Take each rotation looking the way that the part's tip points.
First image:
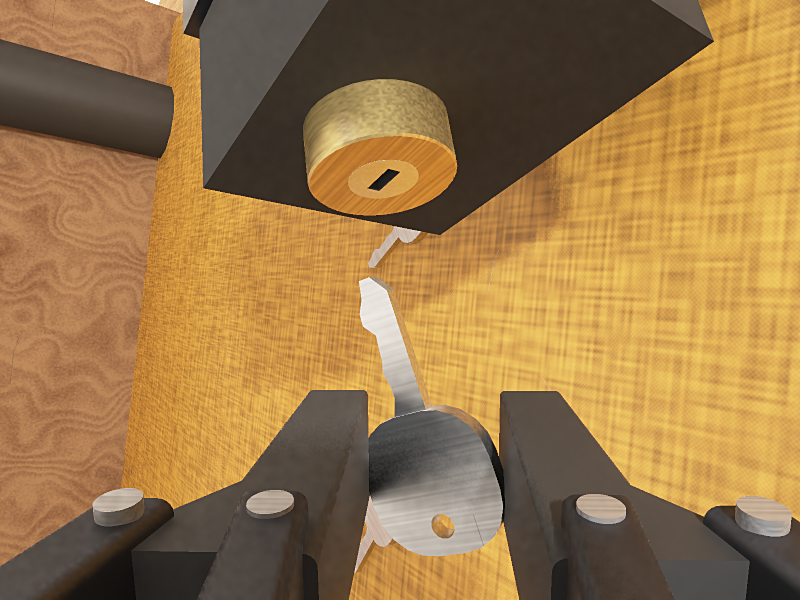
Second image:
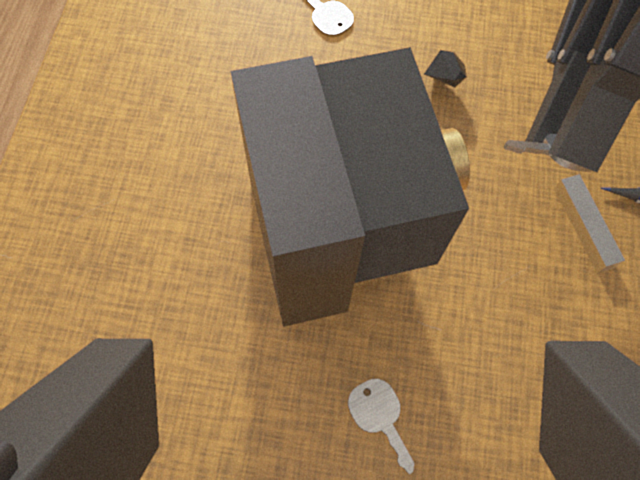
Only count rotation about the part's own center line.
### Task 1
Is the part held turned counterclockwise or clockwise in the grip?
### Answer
Counterclockwise

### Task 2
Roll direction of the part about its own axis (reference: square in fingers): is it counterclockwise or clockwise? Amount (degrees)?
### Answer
Counterclockwise, 25°
